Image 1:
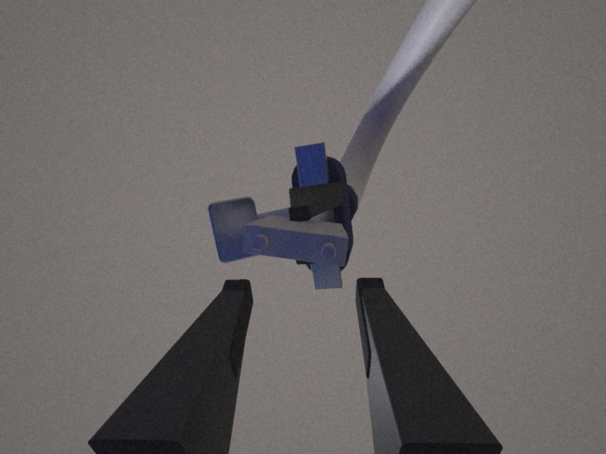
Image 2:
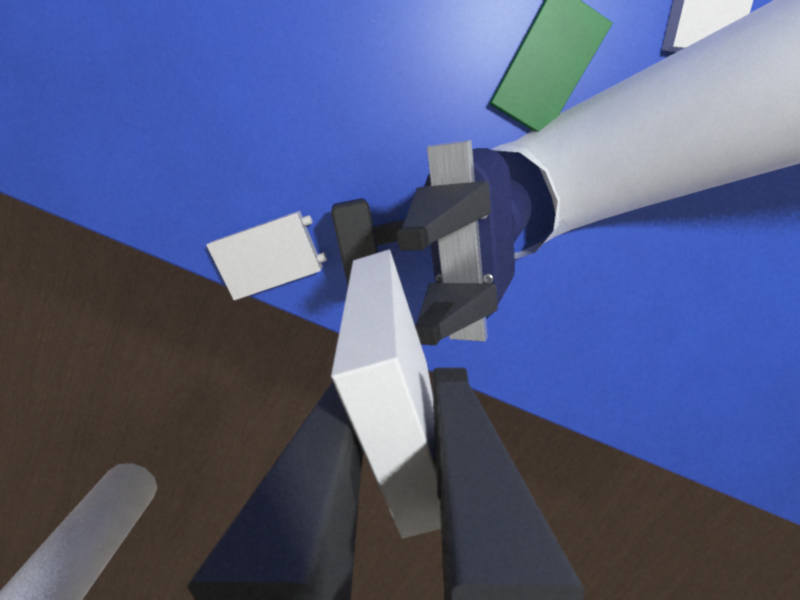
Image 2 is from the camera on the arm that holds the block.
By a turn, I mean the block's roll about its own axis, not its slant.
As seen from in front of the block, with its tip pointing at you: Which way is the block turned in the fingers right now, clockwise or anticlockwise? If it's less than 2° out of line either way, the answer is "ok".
clockwise
